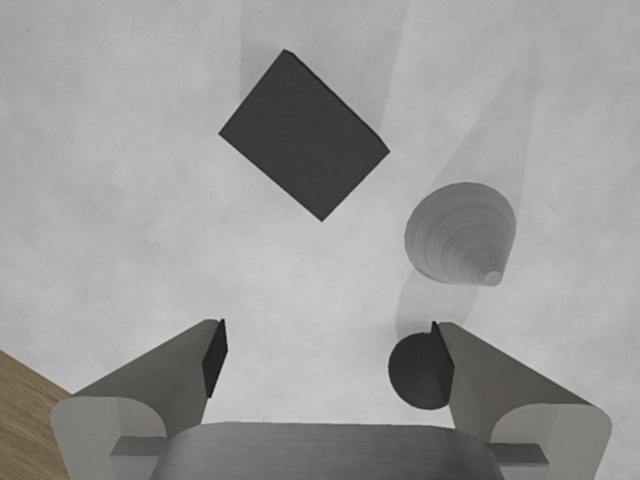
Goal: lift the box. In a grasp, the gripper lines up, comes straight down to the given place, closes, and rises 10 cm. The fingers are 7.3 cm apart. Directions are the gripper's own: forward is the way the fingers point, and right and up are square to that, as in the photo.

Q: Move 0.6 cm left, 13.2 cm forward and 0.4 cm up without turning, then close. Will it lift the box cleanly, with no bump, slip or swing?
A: No.
